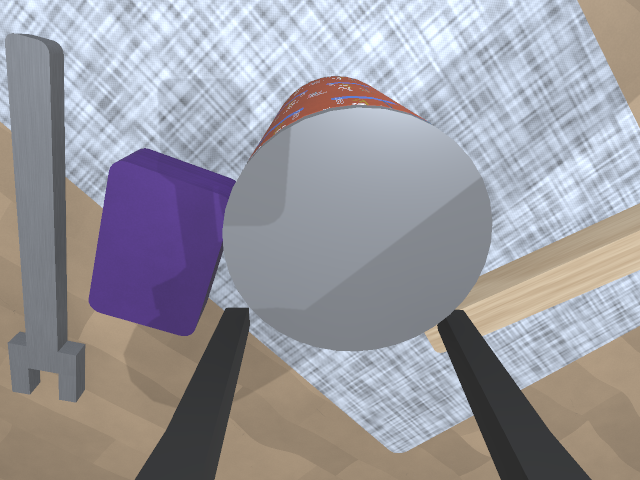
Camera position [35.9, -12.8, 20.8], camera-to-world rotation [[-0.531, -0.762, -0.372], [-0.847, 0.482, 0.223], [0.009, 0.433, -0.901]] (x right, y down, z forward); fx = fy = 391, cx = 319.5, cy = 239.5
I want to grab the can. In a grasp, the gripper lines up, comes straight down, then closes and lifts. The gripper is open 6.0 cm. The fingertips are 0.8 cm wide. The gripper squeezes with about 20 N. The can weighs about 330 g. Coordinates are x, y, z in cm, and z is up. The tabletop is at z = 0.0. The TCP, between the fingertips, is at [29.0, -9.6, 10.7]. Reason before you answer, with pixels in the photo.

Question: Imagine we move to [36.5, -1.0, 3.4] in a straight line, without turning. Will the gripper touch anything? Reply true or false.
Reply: Path of the gripper's tip: [344, 316] to [91, 189]
Height above the table: 10.7 cm to 3.4 cm
After 1.2 cm, a finger hits the can at [421, 333].
Answer: true
